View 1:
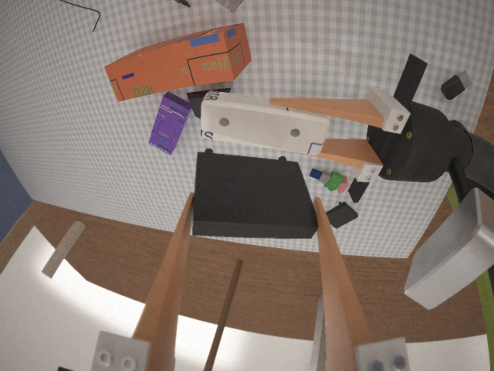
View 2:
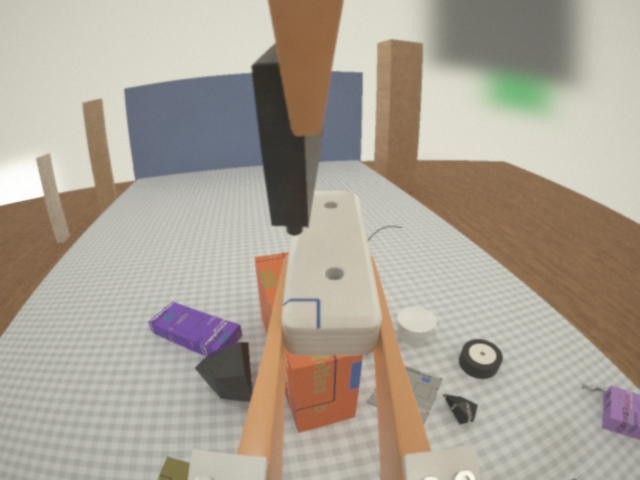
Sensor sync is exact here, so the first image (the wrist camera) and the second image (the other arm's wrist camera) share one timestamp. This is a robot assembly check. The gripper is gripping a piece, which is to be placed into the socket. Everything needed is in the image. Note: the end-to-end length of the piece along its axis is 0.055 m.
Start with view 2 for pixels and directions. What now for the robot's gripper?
Swing the piece's rear end 9 degrees away from the viewer, pivoting on its leading end. Roll it 5 degrees anticlockwise, as seen from its rear end. Move the piece 11 mm to the right and 6 mm toward the viewer. Then guide it straight in.
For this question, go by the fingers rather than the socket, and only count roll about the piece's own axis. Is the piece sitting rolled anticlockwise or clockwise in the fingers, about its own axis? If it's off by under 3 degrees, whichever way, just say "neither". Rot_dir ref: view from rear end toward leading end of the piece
Clockwise
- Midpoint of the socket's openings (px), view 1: (260, 127)
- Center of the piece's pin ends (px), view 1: (246, 154)
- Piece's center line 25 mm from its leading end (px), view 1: (251, 185)
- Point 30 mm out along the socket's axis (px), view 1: (258, 157)
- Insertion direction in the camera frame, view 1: [0.07, -0.69, 0.72]
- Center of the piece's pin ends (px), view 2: (303, 189)
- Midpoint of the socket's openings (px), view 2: (332, 233)
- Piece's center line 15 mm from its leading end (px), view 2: (301, 154)
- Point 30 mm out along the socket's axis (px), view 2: (333, 158)
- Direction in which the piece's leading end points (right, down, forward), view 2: [0.01, 0.71, 0.71]
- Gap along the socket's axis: 15 mm
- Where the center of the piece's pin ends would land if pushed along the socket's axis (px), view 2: (304, 224)
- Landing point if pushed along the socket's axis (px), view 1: (248, 140)
